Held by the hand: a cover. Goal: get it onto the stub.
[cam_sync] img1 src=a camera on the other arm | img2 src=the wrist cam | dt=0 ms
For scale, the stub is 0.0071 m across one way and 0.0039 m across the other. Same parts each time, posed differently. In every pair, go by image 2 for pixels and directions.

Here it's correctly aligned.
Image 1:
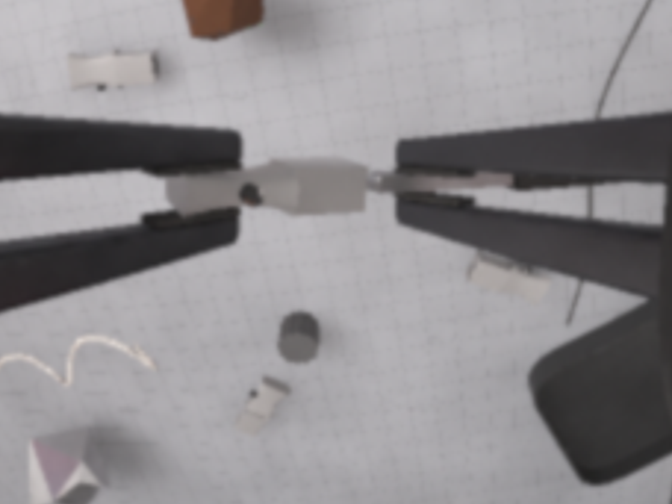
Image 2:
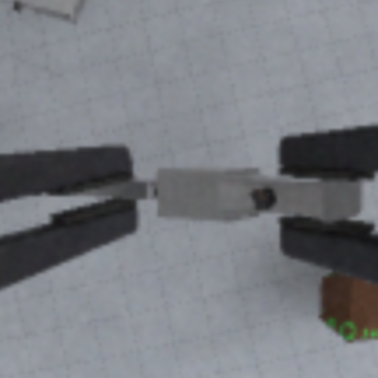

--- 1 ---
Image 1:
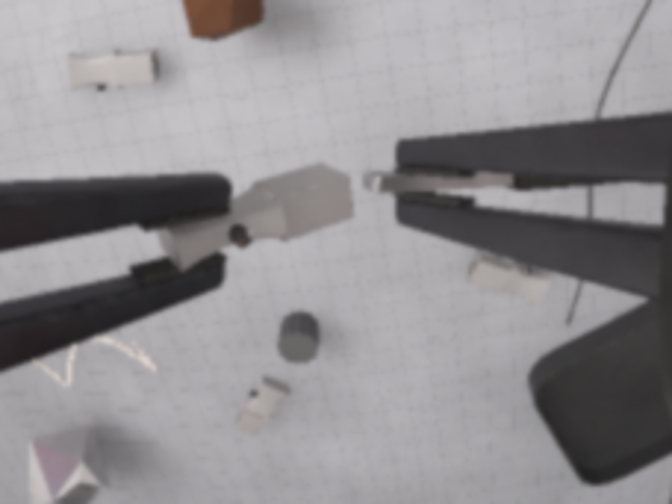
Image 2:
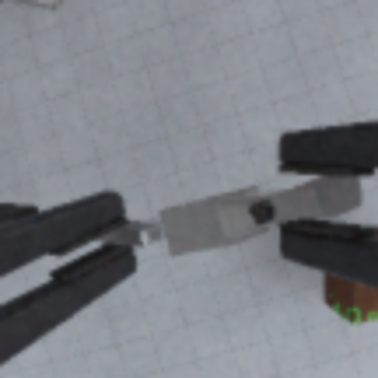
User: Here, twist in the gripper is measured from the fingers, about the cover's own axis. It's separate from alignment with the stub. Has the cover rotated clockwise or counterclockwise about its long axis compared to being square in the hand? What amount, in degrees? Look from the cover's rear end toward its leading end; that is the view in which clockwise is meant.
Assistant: Counterclockwise, 6°
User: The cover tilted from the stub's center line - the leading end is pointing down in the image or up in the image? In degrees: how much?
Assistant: Down, 13°
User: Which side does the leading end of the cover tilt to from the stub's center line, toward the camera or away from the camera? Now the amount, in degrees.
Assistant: Away, 5°
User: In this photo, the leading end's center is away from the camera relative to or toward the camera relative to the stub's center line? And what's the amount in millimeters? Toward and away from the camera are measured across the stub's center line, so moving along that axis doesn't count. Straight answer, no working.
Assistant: Away, 1.4 mm
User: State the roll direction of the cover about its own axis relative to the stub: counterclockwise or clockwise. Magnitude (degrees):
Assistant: Clockwise, 3°
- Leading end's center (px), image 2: (183, 228)
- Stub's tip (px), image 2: (155, 235)
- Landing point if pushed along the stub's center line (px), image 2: (159, 226)

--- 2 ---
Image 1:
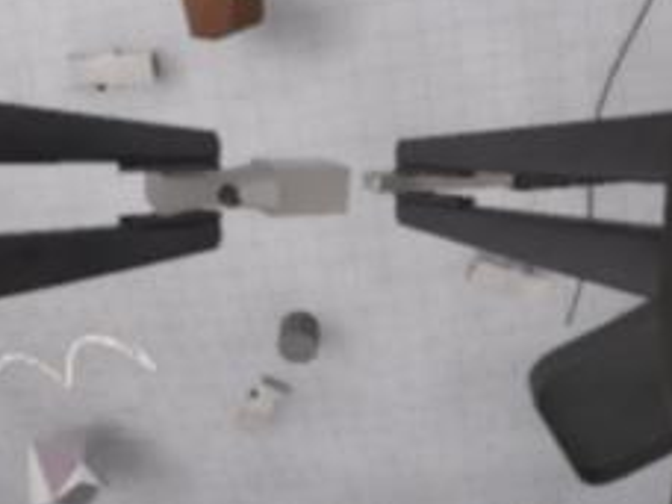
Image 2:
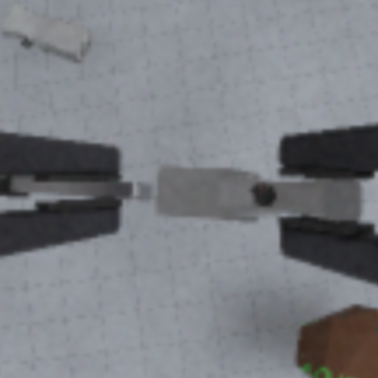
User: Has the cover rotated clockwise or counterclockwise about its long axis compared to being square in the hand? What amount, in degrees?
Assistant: Clockwise, 9°
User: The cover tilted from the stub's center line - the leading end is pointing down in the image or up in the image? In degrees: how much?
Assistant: 0°
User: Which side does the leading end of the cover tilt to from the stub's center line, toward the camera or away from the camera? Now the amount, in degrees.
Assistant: 0°
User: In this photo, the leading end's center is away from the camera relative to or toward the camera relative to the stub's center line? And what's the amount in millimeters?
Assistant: Toward, 0.1 mm
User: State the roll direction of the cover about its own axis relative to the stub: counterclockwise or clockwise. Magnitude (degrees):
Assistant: 0°
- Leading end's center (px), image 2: (175, 193)
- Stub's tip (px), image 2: (145, 191)
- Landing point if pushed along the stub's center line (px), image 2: (145, 191)

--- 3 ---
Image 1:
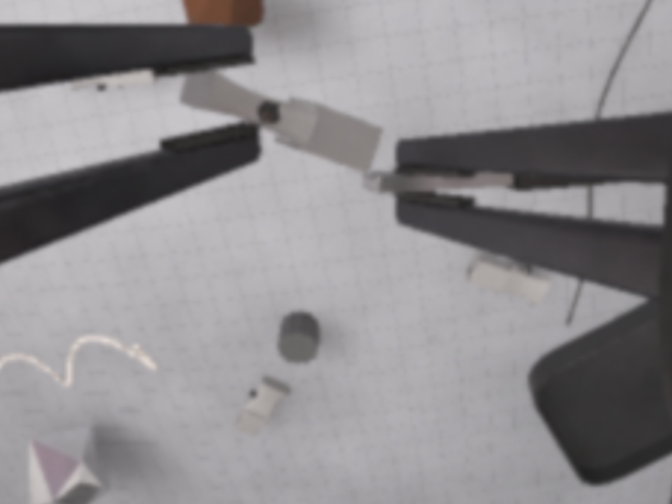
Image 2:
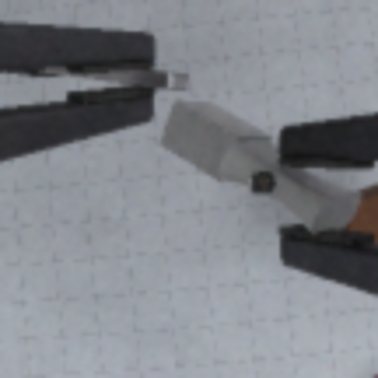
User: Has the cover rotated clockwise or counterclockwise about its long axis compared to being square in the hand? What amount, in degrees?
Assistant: 0°
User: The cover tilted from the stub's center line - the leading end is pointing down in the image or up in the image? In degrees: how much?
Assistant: Up, 17°
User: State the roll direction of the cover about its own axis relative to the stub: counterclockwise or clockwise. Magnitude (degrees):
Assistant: 0°
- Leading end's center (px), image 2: (185, 122)
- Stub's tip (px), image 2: (181, 82)
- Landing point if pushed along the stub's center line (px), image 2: (175, 120)
